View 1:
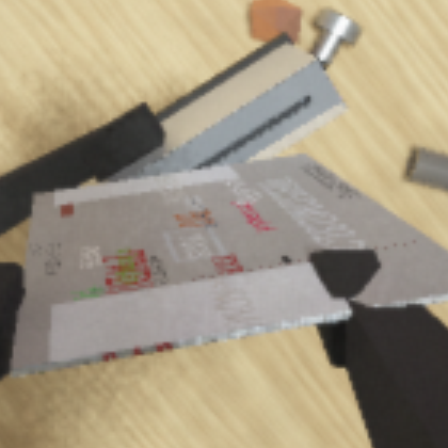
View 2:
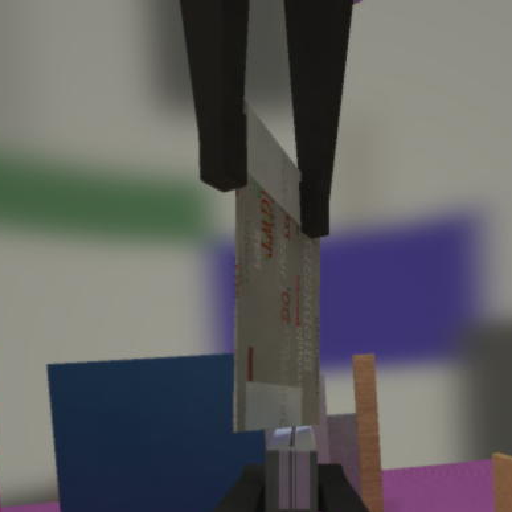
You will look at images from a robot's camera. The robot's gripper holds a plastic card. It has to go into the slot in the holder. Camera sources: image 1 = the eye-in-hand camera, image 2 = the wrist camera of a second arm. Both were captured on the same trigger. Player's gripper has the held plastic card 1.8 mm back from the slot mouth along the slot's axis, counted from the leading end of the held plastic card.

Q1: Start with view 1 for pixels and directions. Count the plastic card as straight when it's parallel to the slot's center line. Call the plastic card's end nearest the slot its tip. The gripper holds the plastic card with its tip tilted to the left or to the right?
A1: The tip is tilted to the left.

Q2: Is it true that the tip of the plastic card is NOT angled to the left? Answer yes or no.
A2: no

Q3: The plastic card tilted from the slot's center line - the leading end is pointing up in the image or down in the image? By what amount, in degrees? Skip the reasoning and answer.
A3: down, 2°

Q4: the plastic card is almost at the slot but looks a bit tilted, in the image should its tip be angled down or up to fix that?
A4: its tip should be angled up.

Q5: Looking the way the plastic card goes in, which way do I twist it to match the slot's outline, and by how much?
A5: Counterclockwise, 25°

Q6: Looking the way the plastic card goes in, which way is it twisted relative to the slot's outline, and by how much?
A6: Clockwise, 25°

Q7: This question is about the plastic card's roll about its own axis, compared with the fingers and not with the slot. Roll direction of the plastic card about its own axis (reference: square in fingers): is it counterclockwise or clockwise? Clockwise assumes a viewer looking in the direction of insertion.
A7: counterclockwise

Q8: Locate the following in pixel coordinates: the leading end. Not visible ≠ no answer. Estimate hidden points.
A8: [172, 175]

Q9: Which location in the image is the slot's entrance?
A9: [194, 172]

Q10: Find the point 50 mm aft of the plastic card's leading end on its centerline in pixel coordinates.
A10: [211, 242]

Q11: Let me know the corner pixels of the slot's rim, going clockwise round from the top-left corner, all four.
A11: [81, 241], [305, 98], [309, 104], [85, 247]

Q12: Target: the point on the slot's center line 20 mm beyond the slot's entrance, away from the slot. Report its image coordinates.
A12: [203, 198]

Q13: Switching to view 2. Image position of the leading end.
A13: [285, 427]

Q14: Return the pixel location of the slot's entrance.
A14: [293, 432]

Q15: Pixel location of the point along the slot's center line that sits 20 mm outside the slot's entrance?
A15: [293, 369]

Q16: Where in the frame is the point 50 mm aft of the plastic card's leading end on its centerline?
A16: [285, 267]

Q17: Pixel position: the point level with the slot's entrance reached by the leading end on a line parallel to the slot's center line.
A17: [285, 433]

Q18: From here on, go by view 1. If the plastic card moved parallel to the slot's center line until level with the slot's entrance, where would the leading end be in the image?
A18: [171, 173]
